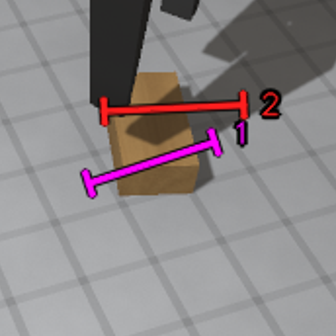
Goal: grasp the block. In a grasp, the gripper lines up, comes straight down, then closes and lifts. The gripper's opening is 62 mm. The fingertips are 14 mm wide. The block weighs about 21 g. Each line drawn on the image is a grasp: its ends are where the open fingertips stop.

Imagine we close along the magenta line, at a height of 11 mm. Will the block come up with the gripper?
Yes
